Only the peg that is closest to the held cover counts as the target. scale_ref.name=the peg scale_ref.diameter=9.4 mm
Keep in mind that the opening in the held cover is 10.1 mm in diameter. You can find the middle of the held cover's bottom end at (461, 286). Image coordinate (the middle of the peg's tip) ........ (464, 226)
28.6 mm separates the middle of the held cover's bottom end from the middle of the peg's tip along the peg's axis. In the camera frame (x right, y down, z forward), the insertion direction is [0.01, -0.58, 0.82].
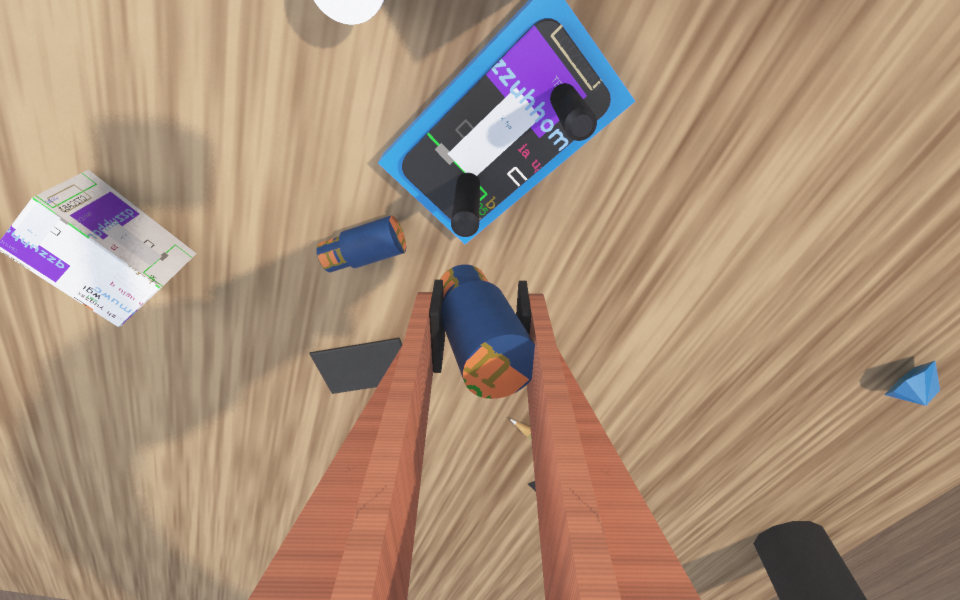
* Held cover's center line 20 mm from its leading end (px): (481, 326)
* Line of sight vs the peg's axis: 26°
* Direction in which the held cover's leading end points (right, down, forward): [-0.27, -0.51, 0.82]
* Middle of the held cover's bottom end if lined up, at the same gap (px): (461, 272)
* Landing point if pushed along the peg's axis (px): (465, 239)

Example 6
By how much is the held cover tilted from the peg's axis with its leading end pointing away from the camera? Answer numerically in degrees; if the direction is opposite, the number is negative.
5

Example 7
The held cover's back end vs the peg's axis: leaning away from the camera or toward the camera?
Toward

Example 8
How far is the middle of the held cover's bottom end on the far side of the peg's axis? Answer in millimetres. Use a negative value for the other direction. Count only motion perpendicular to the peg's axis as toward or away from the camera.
4.6

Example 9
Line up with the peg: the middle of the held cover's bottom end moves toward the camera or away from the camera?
Toward

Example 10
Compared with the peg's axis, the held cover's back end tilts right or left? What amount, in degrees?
16° right

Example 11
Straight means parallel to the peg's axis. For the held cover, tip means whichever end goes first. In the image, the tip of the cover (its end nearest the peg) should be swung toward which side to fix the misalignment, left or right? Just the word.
right
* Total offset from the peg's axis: 4.6 mm
